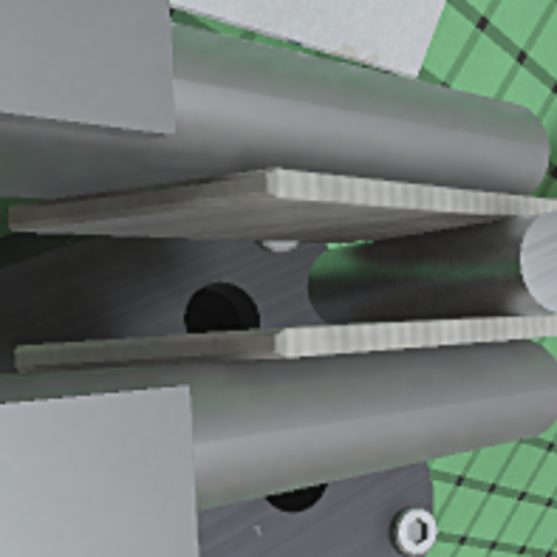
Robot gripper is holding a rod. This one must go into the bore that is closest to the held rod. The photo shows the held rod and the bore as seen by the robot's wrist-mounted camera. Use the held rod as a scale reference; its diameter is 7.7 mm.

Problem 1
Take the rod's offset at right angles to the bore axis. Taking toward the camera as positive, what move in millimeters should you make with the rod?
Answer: 3.1 mm

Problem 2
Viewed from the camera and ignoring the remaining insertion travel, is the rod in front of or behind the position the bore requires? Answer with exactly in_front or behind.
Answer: behind

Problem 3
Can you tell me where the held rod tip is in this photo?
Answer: (345, 287)

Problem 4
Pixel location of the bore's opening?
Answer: (223, 320)

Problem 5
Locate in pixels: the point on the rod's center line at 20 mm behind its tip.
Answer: (470, 272)

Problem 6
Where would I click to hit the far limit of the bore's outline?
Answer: (257, 309)

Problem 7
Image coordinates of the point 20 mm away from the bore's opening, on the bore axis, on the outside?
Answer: (317, 289)

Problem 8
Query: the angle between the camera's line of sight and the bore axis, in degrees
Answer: 25

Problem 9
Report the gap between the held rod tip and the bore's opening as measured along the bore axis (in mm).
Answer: 19.3

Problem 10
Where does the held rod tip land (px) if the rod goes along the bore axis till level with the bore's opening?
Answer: (252, 316)

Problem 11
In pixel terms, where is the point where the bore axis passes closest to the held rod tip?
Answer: (314, 290)
